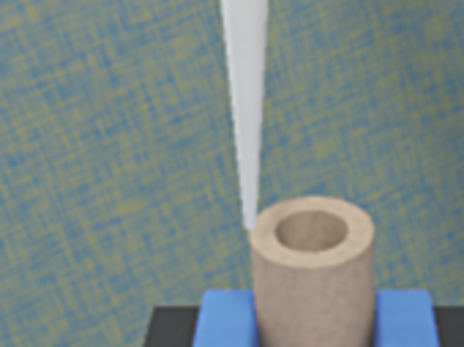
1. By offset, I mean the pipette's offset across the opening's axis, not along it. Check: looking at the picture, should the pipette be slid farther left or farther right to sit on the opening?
Farther right
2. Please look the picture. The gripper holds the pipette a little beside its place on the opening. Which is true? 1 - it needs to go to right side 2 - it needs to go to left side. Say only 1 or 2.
1
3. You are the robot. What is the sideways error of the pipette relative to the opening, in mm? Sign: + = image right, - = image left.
-7 mm
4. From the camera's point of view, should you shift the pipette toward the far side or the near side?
The far side
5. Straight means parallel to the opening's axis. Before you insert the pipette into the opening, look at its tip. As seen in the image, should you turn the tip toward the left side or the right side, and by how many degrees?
The right side, 2 degrees
